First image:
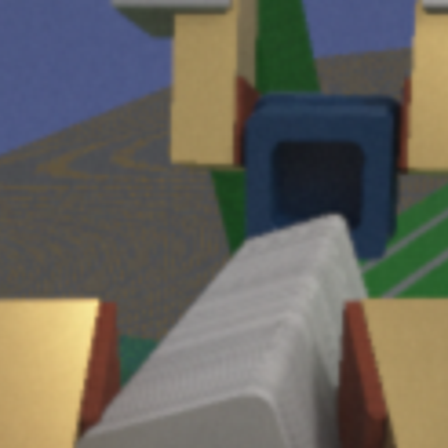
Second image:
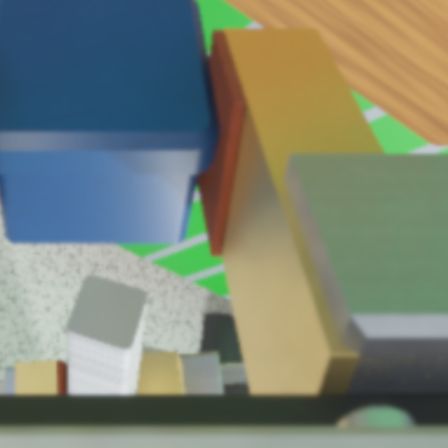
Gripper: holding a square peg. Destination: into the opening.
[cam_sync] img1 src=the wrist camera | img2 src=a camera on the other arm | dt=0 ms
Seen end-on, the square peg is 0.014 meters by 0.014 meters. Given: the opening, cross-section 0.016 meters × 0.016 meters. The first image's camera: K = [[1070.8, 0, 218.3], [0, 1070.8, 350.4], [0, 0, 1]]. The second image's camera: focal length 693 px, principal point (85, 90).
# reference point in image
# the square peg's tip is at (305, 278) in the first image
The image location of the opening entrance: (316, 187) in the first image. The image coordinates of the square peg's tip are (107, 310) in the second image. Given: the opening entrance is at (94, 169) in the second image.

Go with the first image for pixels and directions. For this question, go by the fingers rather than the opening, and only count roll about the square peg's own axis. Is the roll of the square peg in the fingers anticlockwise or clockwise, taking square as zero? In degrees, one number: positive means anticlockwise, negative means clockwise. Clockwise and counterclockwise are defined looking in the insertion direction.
+18.5
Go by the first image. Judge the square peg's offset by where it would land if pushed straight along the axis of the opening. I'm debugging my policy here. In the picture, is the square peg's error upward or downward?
Downward
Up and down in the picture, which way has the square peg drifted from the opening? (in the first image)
Down
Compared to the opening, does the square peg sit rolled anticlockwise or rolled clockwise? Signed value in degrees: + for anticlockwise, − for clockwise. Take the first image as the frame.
+19.0
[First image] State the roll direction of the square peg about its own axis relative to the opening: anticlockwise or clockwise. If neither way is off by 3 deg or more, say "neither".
anticlockwise
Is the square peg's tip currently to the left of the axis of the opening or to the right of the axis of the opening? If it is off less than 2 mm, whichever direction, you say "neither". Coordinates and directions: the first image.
right
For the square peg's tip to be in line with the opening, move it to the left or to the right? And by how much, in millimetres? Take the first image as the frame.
3.2 mm left
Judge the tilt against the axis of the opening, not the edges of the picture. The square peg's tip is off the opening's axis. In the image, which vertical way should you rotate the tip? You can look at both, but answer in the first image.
Up
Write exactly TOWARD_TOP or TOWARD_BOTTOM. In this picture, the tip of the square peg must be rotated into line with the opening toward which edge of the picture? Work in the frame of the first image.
TOWARD_TOP
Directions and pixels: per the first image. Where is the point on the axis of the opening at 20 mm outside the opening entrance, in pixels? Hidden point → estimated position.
(305, 209)
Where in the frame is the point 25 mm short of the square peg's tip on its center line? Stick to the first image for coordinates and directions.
(283, 326)
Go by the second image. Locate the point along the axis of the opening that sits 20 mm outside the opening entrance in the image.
(93, 240)
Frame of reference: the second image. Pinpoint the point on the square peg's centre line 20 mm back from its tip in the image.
(105, 354)
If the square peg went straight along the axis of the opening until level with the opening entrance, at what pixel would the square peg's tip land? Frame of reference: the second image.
(115, 155)
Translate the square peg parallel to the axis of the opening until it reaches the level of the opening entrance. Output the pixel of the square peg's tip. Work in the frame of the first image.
(334, 203)
